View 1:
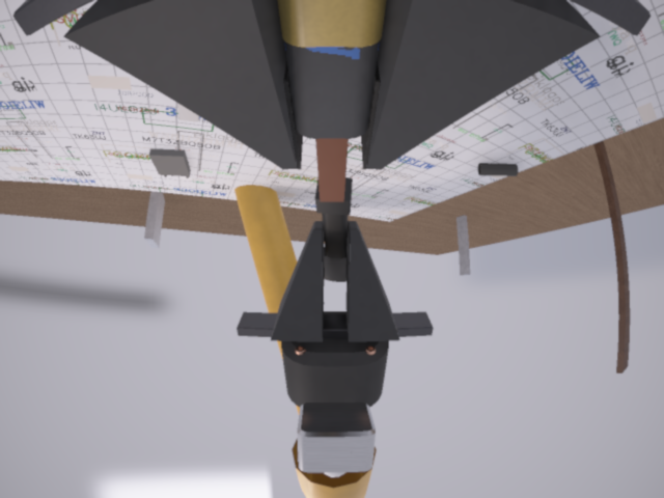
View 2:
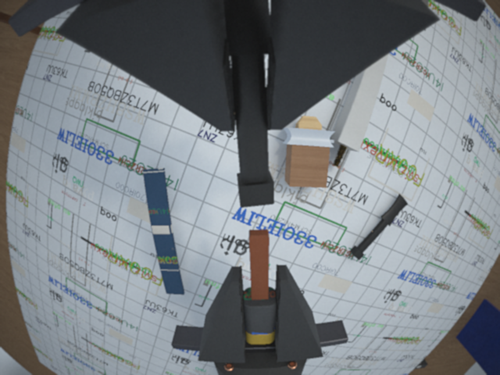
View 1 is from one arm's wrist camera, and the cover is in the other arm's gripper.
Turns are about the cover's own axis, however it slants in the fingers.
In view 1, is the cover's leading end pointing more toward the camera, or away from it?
Toward

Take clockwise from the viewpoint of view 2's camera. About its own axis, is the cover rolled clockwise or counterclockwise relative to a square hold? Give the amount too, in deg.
6° counterclockwise

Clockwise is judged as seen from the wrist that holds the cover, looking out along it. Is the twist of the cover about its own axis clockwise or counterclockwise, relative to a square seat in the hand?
Counterclockwise

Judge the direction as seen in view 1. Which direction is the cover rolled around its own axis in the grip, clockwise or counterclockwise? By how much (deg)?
6° clockwise

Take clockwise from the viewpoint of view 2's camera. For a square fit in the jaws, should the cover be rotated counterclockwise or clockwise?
Clockwise
